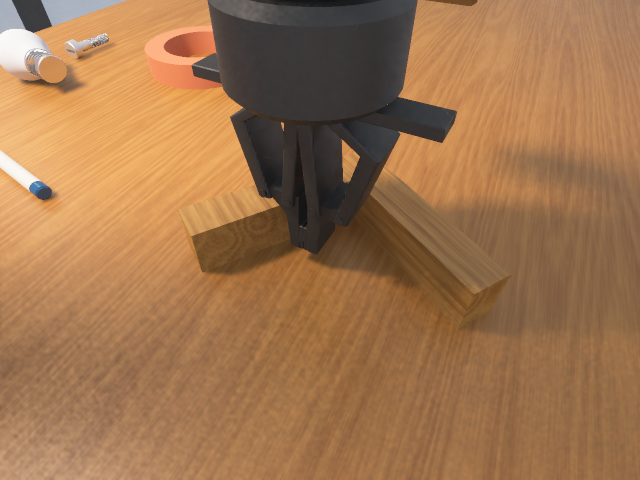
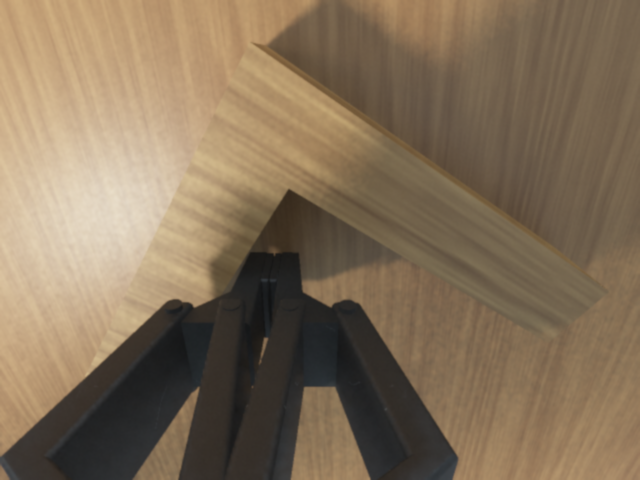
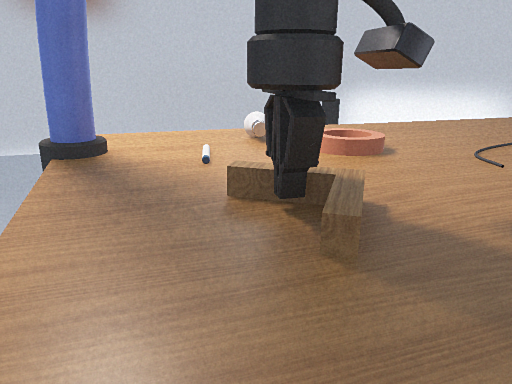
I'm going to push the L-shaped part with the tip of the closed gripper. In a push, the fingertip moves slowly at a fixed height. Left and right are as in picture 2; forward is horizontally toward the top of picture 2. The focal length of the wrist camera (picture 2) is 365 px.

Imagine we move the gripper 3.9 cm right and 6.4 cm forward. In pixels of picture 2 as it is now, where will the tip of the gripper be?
[400, 87]

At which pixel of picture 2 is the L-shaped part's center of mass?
[306, 237]

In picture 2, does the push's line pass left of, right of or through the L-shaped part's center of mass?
Through it

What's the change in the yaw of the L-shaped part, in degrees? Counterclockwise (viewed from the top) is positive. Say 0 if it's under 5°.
0
